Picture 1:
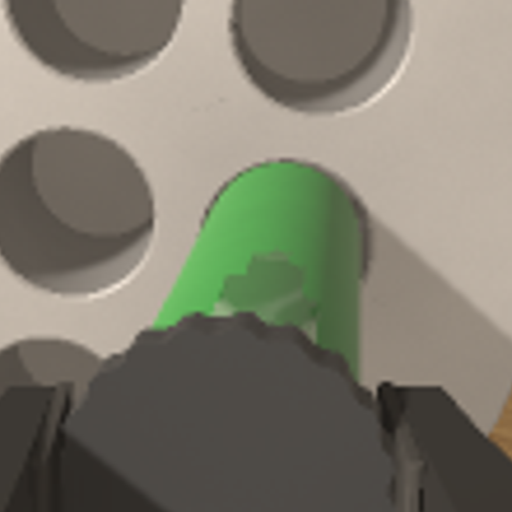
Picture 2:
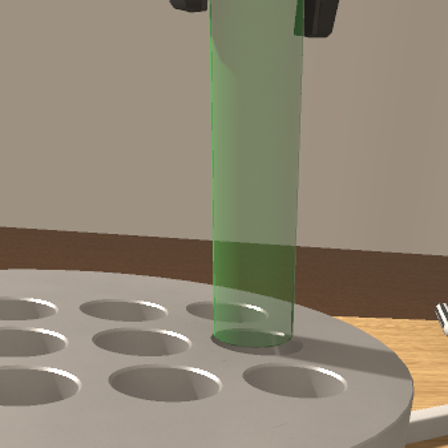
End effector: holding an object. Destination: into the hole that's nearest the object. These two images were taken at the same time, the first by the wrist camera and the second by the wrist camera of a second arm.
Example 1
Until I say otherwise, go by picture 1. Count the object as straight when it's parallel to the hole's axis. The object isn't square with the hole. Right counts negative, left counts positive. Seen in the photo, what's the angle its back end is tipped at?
4.1°

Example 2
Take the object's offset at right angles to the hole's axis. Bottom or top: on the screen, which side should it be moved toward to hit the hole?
bottom
